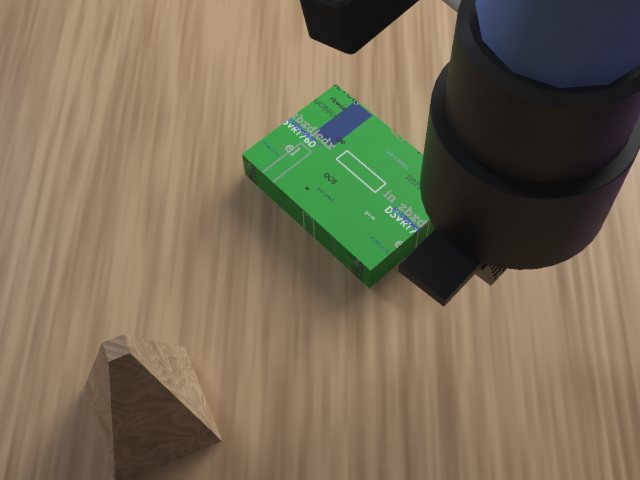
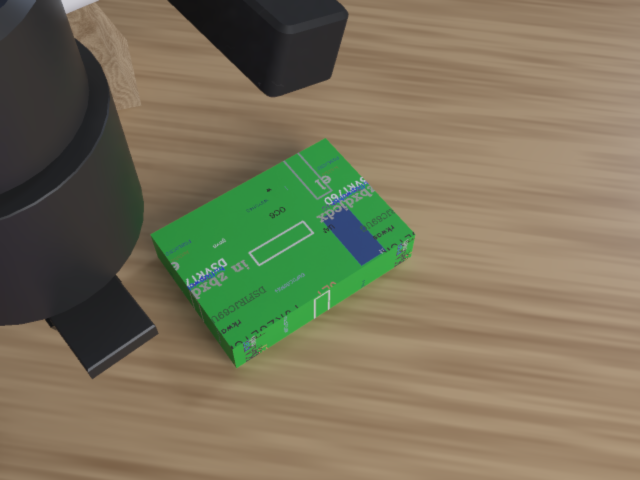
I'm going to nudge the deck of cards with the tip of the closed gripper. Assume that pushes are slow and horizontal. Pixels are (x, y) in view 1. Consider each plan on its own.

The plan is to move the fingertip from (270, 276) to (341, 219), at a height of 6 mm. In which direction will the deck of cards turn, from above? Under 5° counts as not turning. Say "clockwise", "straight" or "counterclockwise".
counterclockwise

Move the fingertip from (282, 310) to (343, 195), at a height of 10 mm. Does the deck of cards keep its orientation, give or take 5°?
Yes.

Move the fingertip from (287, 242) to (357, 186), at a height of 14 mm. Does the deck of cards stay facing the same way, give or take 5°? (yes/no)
no

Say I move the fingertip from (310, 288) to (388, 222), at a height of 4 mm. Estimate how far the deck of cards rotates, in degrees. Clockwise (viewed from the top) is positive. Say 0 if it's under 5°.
-35
